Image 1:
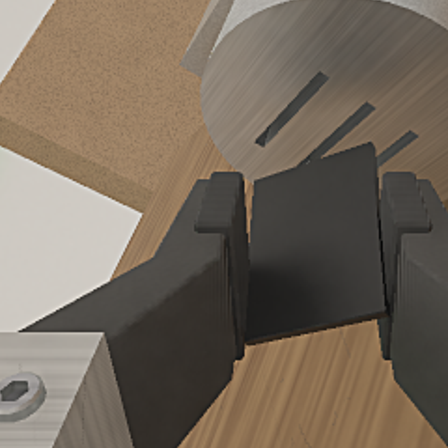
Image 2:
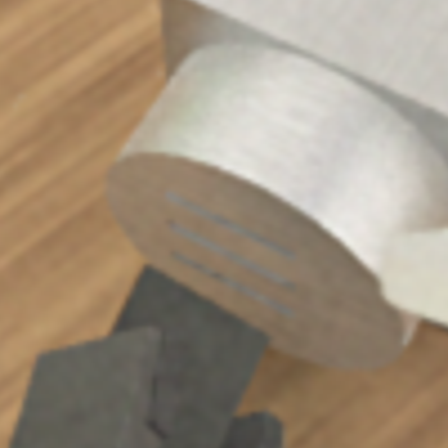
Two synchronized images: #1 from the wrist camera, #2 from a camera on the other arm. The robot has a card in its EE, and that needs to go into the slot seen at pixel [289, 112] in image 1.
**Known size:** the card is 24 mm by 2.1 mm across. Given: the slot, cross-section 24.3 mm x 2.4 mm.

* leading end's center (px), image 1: (312, 164)
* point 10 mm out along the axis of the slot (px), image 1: (278, 149)
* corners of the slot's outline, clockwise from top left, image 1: (319, 70), (330, 78), (263, 147), (253, 142)
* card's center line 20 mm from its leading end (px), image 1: (312, 259)
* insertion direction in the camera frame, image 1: [0.16, -0.77, 0.62]
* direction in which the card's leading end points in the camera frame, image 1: [0.00, -0.80, 0.60]
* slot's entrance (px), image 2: (230, 225)
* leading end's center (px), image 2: (208, 300)
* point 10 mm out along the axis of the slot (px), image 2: (199, 274)
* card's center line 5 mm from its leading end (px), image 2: (194, 328)
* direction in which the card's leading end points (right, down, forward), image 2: [0.42, -0.80, 0.44]
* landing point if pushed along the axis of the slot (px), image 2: (240, 248)
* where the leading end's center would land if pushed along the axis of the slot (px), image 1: (321, 124)

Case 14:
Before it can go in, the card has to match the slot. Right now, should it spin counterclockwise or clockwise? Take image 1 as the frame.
counterclockwise

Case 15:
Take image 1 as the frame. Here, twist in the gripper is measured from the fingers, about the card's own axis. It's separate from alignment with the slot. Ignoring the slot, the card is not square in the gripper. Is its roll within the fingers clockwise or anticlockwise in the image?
Anticlockwise

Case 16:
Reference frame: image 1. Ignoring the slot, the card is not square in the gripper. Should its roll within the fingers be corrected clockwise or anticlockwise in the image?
Clockwise

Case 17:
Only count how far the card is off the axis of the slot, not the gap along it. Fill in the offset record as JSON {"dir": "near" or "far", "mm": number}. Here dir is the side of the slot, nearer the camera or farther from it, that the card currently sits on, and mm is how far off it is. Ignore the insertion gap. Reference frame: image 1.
{"dir": "far", "mm": 1}

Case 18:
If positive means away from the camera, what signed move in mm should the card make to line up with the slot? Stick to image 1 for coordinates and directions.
-1 mm

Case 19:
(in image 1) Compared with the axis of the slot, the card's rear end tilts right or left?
right

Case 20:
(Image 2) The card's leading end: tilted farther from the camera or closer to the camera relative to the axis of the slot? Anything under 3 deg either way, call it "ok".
closer

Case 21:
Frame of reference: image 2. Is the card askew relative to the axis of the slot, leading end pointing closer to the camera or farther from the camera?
closer

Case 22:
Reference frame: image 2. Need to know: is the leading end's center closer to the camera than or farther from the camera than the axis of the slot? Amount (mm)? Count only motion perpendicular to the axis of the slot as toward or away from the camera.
6 mm farther

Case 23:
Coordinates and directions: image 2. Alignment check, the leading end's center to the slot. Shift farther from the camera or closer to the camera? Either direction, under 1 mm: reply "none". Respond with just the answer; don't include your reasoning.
closer
